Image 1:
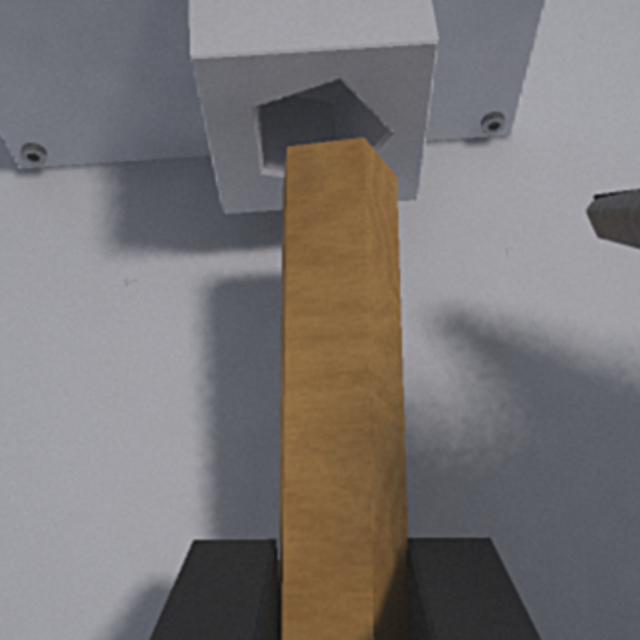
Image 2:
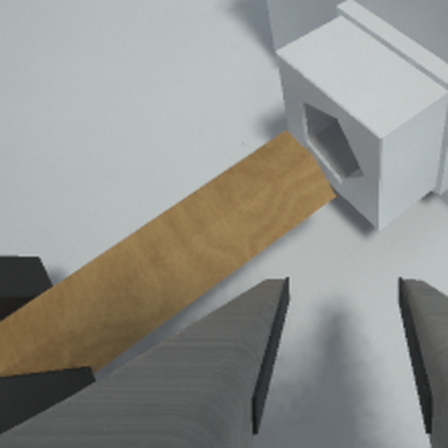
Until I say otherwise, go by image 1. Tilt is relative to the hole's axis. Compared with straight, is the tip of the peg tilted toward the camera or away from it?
The tip is tilted 9° toward the camera.

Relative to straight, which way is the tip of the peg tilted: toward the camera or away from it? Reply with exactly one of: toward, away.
toward

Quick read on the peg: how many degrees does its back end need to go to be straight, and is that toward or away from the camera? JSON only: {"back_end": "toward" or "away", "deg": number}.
{"back_end": "toward", "deg": 9}

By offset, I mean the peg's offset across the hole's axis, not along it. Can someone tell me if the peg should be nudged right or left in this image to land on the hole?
It should be nudged left.

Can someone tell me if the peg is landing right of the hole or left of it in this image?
It's landing right of it.

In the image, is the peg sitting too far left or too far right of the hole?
Right

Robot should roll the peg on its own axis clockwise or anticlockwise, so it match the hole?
anticlockwise

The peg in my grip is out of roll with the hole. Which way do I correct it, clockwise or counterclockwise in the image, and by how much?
Counterclockwise, by 7°.

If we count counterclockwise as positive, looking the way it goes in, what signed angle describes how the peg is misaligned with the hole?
-7°

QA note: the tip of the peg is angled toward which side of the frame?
Right
